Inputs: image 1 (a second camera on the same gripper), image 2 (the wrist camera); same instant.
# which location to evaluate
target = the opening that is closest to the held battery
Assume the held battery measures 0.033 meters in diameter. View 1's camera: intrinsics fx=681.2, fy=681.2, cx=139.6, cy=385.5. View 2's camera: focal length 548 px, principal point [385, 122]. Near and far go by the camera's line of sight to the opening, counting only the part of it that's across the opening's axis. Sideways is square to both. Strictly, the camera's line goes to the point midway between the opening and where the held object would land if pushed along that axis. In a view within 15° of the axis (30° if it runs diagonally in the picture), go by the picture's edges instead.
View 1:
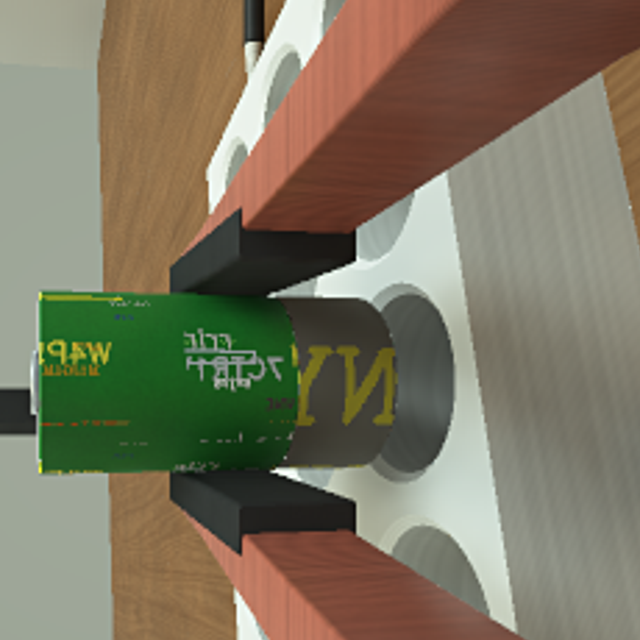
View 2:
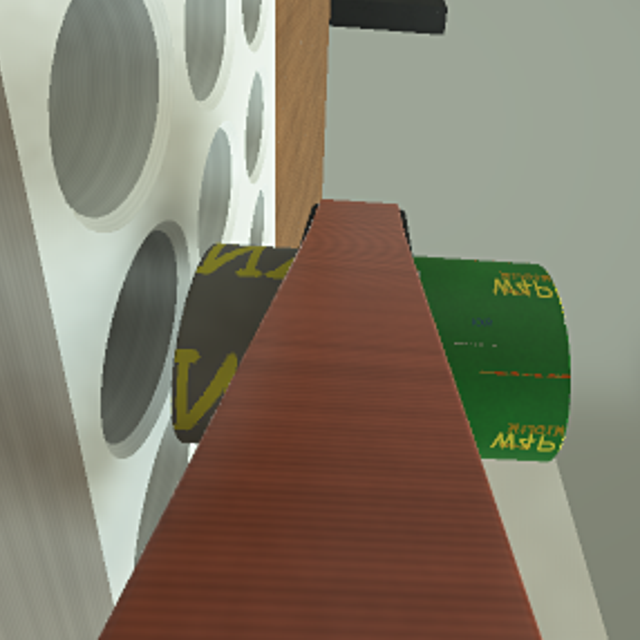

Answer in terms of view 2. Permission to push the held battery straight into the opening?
Yes. It's lined up and straight, so slide it straight in.
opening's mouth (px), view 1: [394, 383]
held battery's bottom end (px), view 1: [354, 382]
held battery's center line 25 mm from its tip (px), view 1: [230, 382]
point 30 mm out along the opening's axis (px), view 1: [248, 383]
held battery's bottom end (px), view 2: [202, 336]
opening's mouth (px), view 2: [154, 330]
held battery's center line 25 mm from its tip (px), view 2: [342, 345]
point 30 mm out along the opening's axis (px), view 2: [320, 340]
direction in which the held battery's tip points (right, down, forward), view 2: [-1.00, -0.07, -0.04]
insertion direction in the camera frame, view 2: [-1.00, -0.07, -0.04]
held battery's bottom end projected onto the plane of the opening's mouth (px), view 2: [152, 333]
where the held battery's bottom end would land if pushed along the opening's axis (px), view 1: [396, 383]

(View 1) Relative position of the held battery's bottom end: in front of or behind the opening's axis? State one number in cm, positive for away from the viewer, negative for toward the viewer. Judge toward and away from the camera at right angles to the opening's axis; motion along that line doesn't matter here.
-0.1

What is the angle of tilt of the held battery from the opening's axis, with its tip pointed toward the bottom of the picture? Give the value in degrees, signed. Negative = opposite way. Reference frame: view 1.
0
